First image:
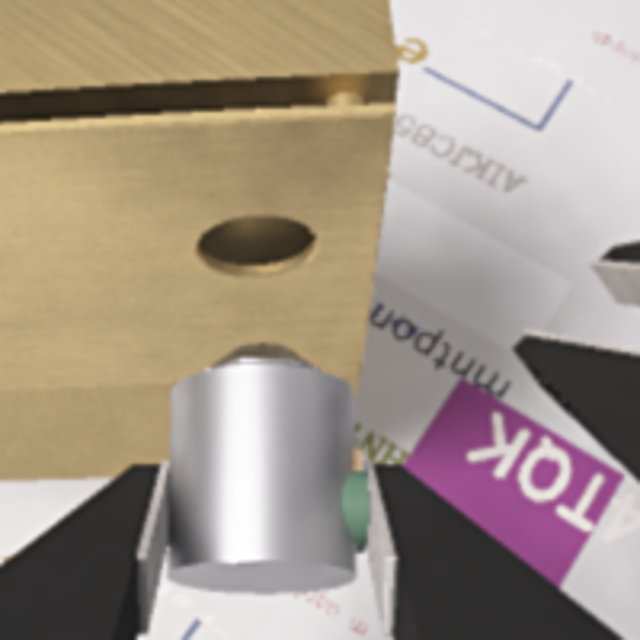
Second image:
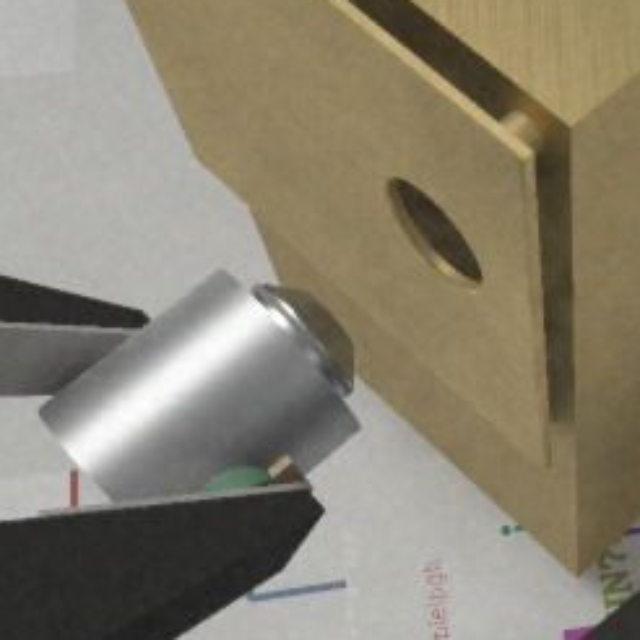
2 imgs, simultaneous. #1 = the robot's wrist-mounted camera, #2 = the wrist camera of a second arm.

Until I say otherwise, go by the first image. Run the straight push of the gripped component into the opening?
No. Swing the gripped component's back end 3.0° to the right and 5.4° toward the viewer, pivoting on its tip. Then push it straight in.
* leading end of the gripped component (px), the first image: (262,353)
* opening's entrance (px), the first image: (257,247)
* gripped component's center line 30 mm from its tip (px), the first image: (261,575)
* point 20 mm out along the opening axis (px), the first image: (264,378)
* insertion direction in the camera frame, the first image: [-0.01, -0.89, 0.45]
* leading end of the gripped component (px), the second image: (330,319)
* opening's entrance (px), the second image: (433,236)
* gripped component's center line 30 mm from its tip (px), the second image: (119,489)
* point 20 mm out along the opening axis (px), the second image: (306,338)
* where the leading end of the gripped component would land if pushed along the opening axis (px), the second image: (433,236)
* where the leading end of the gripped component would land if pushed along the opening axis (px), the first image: (257,247)
